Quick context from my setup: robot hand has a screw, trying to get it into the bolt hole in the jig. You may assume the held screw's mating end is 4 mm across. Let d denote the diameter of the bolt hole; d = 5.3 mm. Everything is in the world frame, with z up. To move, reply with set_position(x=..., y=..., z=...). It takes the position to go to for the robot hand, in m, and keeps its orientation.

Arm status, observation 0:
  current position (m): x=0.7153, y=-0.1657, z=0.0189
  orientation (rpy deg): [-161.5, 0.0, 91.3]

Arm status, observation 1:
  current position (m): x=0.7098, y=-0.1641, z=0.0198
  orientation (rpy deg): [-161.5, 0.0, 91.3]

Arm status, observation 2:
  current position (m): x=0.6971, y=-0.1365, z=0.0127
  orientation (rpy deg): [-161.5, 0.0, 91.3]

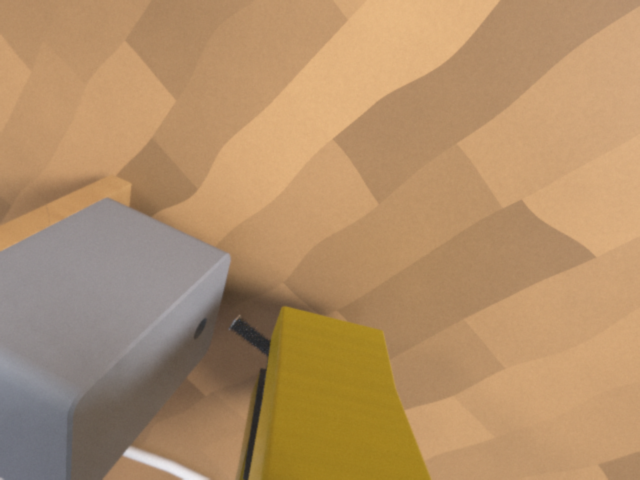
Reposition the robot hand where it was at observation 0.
set_position(x=0.7153, y=-0.1657, z=0.0189)
